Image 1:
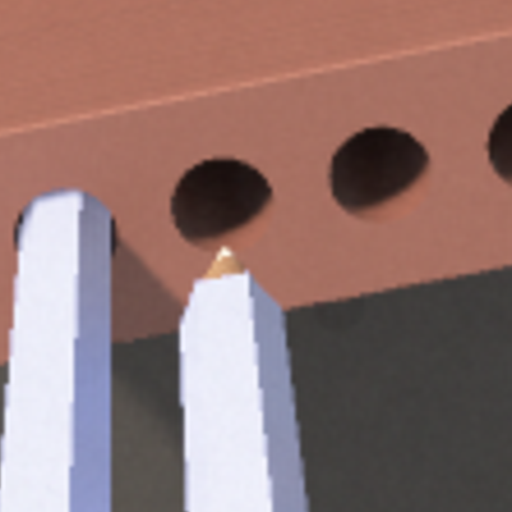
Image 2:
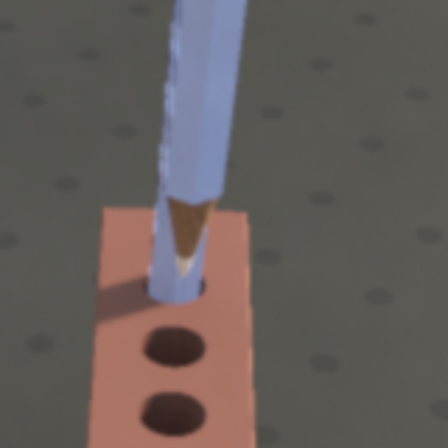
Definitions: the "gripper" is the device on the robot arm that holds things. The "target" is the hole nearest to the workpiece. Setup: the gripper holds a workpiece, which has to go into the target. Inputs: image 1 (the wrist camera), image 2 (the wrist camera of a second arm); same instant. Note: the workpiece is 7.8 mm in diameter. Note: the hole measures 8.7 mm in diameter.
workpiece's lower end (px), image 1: (225,253)
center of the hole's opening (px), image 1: (222,205)
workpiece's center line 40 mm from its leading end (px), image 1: (244,476)
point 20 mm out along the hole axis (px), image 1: (231,298)
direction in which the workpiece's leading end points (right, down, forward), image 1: [-0.01, -0.35, 0.94]
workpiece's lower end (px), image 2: (183,275)
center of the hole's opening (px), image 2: (173,346)
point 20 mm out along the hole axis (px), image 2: (187,217)
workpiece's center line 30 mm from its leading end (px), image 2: (207,52)
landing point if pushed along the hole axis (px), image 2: (175,345)
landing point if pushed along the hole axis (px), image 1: (220,203)
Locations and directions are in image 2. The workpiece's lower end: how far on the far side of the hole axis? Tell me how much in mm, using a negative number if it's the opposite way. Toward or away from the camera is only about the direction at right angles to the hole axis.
+0.1
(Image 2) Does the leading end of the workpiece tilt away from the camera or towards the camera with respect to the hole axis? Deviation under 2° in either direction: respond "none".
none
